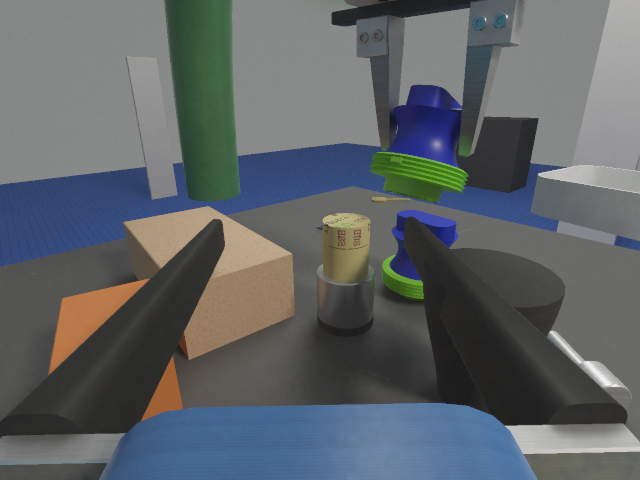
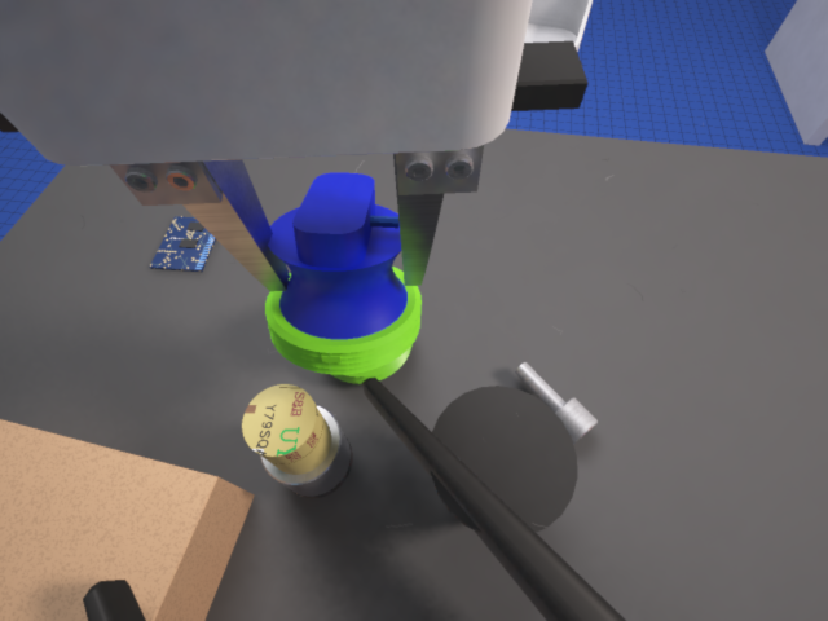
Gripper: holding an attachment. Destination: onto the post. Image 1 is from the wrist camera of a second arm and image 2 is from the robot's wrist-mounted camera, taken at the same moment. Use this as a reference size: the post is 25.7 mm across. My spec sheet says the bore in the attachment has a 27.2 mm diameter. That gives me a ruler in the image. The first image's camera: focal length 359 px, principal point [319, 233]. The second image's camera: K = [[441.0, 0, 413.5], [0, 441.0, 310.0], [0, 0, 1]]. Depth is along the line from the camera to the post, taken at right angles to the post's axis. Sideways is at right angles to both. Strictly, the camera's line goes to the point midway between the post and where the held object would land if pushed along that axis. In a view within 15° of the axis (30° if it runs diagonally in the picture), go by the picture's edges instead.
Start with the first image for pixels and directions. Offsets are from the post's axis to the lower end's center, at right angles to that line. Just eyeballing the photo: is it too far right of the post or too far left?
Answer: It's too far right.
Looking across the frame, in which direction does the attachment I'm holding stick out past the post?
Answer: To the right.
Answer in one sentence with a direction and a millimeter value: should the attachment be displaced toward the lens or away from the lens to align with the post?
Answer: It should be displaced 11.0 mm toward the lens.
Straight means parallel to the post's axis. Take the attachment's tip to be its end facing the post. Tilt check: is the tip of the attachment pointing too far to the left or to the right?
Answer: left
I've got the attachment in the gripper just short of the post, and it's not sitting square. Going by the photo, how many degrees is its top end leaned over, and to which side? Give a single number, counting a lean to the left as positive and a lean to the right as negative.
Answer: -12.4°
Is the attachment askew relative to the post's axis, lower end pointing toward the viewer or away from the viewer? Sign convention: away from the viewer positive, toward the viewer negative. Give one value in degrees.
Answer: -15.3
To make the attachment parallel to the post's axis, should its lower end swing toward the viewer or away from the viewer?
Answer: Away
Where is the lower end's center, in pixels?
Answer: [410, 196]
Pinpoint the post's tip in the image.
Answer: [346, 220]
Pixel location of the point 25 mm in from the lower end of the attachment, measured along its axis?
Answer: [423, 150]
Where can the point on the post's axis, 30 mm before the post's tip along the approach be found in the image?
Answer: [347, 164]
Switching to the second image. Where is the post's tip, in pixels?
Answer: [279, 418]
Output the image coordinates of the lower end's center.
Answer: [347, 336]
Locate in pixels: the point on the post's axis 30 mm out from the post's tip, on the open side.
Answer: [250, 386]
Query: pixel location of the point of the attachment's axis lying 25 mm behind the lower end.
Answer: [343, 279]
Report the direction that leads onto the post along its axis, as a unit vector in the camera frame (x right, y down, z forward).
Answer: [0.02, 0.52, 0.85]
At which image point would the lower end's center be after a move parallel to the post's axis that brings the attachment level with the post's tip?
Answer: [352, 350]
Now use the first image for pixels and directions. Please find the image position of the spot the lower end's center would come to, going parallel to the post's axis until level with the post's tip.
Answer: [408, 216]
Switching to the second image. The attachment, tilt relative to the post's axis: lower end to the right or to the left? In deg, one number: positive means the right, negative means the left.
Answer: -13.2
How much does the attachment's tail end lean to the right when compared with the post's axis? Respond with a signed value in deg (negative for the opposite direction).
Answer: 13.2
